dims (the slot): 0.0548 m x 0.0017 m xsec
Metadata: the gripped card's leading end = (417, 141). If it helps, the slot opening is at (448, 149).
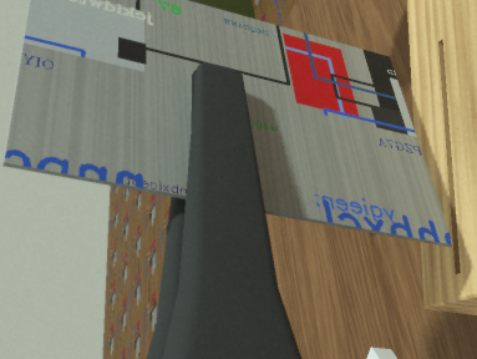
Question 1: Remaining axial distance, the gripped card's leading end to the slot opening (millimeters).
6.7 mm
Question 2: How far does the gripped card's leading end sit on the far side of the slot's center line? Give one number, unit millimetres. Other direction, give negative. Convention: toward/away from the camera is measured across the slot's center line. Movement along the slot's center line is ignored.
2.2
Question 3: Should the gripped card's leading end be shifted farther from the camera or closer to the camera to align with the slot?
closer
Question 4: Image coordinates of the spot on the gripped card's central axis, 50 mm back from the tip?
(206, 91)
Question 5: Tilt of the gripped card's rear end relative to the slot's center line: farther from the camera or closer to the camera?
closer
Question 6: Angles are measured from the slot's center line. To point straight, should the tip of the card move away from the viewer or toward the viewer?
toward
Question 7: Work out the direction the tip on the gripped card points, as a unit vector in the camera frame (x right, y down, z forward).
[0.92, 0.21, 0.33]
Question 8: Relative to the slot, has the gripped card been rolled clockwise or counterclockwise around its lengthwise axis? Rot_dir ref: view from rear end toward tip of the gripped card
counterclockwise
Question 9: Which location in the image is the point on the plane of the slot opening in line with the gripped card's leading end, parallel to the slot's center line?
(443, 146)
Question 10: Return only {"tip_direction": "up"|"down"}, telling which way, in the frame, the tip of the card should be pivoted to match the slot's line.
{"tip_direction": "up"}
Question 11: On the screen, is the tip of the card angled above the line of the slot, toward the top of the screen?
No
